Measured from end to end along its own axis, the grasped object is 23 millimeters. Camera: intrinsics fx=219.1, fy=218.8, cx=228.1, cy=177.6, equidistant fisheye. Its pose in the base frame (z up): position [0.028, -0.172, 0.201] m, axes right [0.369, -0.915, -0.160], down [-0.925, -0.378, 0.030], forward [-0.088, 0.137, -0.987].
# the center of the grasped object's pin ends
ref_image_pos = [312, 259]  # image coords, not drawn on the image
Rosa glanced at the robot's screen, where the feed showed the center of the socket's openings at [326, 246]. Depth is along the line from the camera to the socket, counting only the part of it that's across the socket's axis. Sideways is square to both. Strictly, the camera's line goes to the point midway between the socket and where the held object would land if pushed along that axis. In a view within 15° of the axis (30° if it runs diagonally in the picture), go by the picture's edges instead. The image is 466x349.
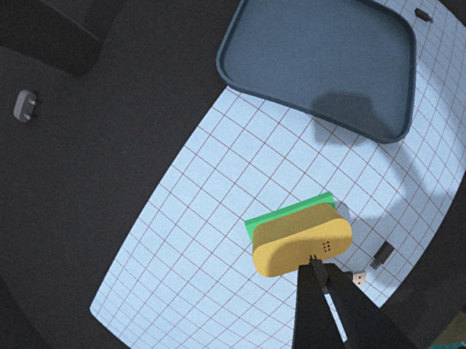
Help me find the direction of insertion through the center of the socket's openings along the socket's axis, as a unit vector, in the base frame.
[0.12, 0.11, -0.99]

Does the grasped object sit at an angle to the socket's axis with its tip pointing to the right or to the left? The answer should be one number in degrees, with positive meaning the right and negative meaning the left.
1

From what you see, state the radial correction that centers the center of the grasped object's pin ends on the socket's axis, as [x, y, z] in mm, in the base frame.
[10.0, -4.7, 0.7]

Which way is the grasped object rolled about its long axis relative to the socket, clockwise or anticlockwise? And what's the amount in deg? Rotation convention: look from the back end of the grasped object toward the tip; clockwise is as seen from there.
Unclear from this view: probably between 27 deg clockwise and 1 deg anticlockwise. A closer look or another angle would help.

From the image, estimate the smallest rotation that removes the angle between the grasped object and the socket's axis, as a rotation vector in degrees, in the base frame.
[1, 1, 0]

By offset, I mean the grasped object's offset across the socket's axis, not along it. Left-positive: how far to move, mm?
-10.9 mm

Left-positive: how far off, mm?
10.9 mm

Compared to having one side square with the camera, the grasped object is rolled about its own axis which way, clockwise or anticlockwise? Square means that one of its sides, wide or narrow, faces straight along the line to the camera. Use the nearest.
clockwise

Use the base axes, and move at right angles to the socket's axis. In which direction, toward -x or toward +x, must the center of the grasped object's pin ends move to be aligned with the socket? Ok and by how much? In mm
10.0 mm +x

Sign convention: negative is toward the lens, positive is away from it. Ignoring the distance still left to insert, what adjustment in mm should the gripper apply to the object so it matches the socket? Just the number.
-2.2

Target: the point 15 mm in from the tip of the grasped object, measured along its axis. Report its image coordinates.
[317, 273]

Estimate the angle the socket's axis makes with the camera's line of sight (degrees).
34

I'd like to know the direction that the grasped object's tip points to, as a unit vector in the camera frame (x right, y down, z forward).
[0.13, -0.19, 0.97]

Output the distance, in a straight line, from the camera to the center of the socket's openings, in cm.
13.2 cm

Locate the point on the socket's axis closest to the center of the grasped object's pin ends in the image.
[326, 247]

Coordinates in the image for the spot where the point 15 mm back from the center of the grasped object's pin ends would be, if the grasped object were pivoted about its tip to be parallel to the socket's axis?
[318, 273]

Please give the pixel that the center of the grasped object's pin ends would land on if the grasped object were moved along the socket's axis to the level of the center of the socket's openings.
[311, 259]
